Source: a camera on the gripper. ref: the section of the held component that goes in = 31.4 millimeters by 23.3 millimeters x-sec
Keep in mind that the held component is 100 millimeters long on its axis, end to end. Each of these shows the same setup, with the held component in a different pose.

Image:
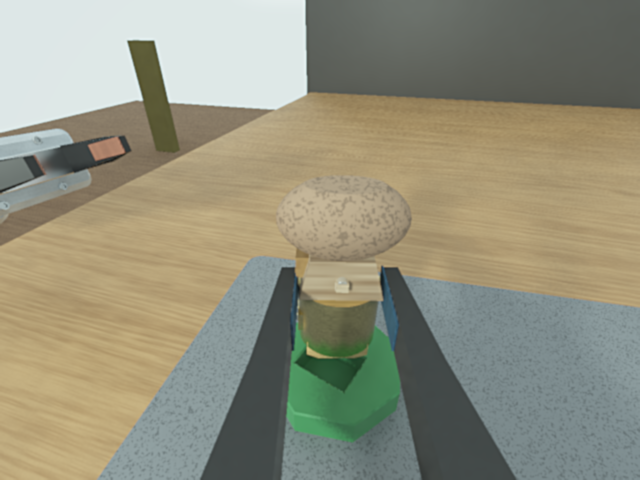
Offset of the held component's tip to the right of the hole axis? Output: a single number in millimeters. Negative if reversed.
+3

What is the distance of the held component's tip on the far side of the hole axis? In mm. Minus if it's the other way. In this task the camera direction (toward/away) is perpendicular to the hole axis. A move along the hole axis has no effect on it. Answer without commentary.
+6

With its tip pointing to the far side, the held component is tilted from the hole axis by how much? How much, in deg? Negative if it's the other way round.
+1

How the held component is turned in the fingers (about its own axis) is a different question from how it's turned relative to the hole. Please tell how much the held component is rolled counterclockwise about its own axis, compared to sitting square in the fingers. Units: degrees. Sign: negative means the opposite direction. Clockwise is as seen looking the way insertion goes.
0

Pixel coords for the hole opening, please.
x=330, y=360

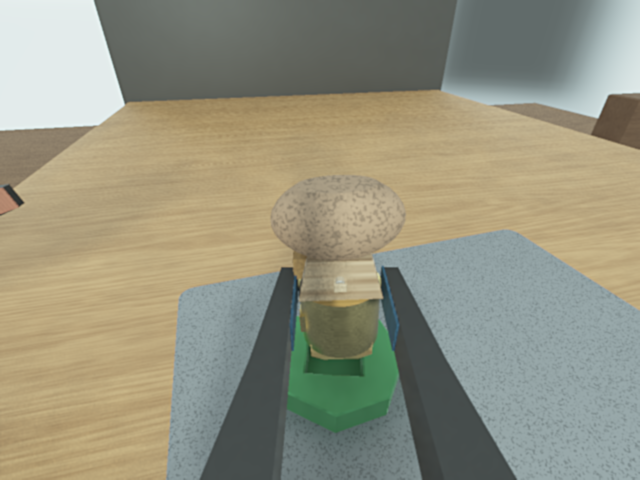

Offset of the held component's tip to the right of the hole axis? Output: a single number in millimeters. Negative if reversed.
+3

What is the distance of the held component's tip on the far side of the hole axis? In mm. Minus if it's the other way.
0

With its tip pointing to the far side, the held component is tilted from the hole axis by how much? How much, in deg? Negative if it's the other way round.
0

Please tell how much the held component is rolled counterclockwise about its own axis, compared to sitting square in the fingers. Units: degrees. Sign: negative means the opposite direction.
0

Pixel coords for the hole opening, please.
x=334, y=355

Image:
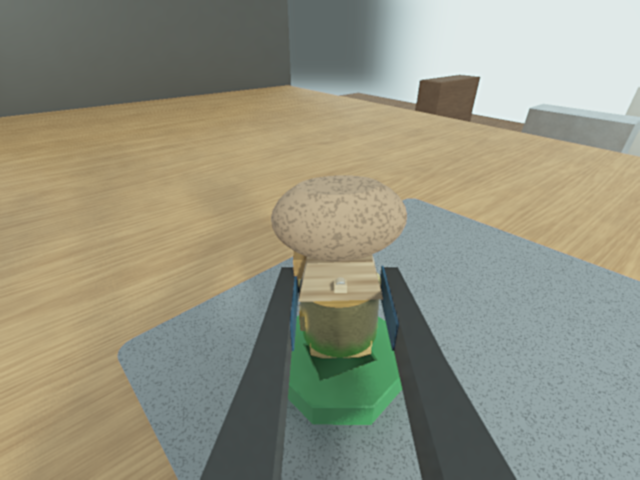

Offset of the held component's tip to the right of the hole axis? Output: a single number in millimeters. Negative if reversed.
0

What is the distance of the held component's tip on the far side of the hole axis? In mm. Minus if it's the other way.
+3

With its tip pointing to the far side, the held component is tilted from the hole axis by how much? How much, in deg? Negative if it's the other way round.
+1

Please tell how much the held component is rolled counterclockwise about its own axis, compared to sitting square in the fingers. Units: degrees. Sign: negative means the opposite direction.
0

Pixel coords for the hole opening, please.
x=339, y=351
